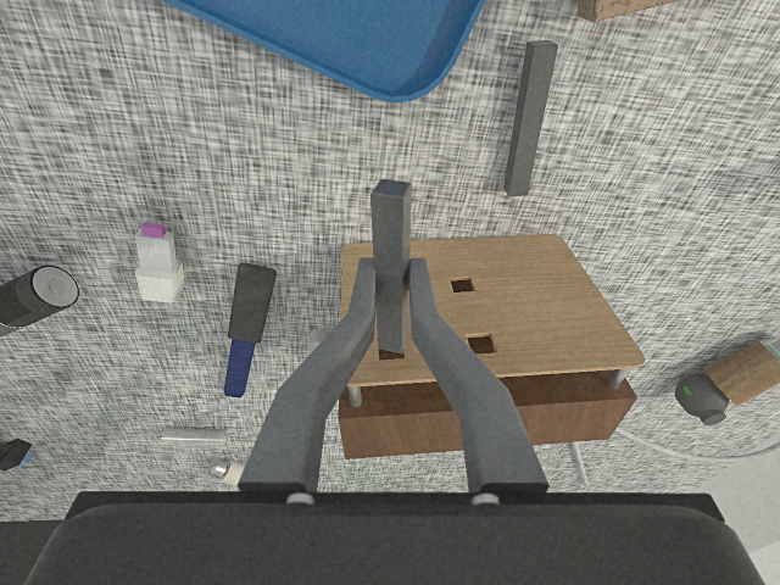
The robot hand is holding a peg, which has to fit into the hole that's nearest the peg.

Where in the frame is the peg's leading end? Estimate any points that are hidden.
(393, 342)
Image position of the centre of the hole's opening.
(390, 348)
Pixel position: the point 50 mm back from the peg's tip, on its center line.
(391, 241)
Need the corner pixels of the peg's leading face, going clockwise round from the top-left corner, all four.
(385, 332), (406, 337), (400, 353), (379, 348)
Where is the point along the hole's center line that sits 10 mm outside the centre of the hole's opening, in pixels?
(390, 333)
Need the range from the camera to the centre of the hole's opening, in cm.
17.7 cm
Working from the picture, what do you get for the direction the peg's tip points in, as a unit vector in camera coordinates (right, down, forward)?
[0.01, 0.75, 0.66]
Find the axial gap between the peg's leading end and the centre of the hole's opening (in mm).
9 mm
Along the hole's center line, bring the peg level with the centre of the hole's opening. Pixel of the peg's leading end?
(393, 356)
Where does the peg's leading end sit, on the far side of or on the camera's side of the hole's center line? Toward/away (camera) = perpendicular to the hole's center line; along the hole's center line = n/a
Camera's side
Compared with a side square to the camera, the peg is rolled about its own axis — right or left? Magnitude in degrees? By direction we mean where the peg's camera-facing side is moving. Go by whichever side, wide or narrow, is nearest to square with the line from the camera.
Left, 16.2°
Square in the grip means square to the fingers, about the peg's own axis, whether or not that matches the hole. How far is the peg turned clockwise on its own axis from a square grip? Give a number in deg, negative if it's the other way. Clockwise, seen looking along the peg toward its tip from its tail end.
15.7
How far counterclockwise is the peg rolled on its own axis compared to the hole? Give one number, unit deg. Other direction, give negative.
-20.4
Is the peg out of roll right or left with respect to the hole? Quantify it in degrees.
Left, 20.4°
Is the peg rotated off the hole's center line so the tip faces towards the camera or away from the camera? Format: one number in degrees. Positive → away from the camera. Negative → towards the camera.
-0.2
